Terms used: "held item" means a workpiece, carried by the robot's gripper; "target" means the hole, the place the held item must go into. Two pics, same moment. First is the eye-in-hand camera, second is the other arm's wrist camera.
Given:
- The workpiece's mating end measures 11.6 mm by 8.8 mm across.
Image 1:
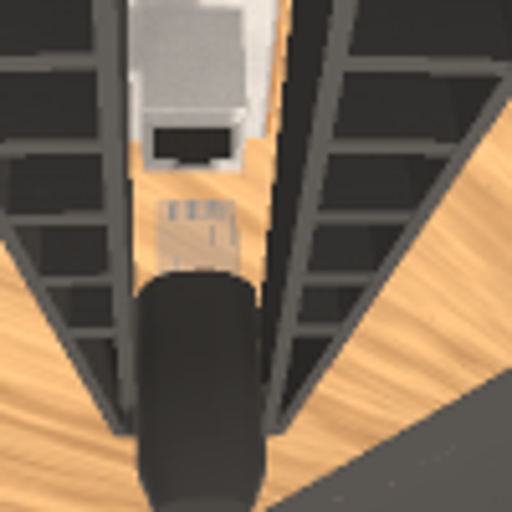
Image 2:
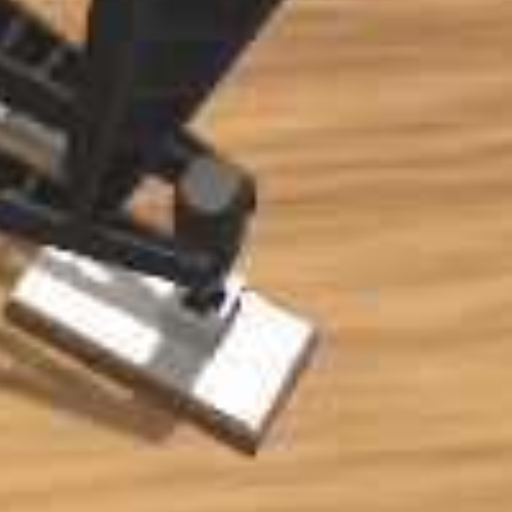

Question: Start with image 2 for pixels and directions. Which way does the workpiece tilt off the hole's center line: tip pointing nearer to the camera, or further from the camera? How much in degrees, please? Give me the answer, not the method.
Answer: 0°
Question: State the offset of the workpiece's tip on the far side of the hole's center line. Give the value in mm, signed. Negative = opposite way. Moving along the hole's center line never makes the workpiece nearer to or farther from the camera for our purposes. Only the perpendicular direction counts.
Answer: 0.0
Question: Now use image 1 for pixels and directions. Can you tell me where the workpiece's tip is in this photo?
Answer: (194, 212)
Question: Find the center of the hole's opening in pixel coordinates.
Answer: (193, 142)
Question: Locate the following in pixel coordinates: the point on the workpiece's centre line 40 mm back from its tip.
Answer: (201, 459)
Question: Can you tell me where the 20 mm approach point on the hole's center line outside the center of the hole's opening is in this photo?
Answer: (195, 249)
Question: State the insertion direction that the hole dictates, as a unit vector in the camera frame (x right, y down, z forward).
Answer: [-0.06, -0.87, 0.48]
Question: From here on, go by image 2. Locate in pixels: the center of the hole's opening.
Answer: (204, 291)
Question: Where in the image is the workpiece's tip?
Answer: (205, 271)
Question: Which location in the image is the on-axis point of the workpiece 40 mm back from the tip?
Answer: (209, 200)
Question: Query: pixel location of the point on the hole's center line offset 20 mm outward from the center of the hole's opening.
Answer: (206, 261)
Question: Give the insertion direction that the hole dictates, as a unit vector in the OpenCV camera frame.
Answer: [0.09, 0.42, 0.90]
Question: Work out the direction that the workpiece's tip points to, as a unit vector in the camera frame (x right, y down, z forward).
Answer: [0.09, 0.42, 0.90]
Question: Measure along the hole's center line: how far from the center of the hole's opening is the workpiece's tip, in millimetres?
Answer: 13.3 mm
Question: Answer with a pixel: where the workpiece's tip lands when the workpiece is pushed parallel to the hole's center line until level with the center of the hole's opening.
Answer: (204, 291)
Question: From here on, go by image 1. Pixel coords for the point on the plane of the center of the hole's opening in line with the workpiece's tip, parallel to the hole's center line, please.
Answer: (193, 143)
